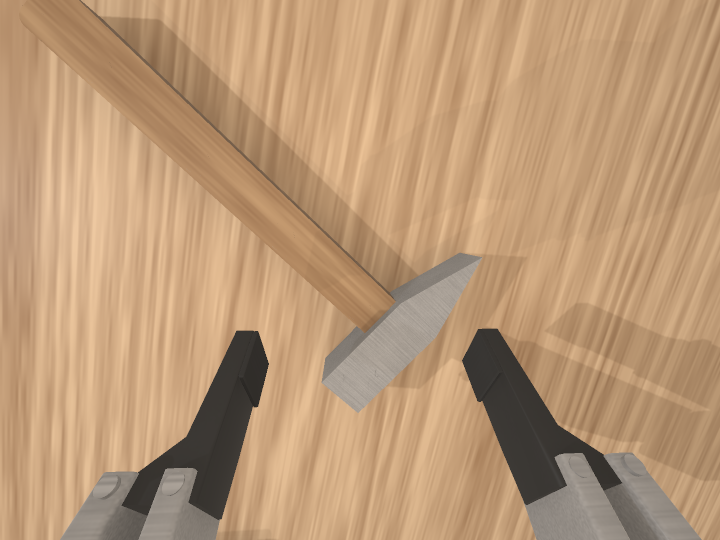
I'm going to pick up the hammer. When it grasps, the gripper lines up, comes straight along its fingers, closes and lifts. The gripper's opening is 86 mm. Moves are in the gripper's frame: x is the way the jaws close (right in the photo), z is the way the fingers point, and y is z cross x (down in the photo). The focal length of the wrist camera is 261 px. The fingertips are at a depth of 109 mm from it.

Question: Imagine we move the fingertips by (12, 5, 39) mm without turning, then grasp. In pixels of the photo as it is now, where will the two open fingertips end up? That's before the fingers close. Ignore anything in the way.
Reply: (307, 291) and (462, 291)

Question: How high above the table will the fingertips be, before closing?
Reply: 17 mm

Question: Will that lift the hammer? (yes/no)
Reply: no

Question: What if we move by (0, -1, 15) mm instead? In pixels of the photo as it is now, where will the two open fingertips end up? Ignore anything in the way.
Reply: (271, 317) and (458, 316)
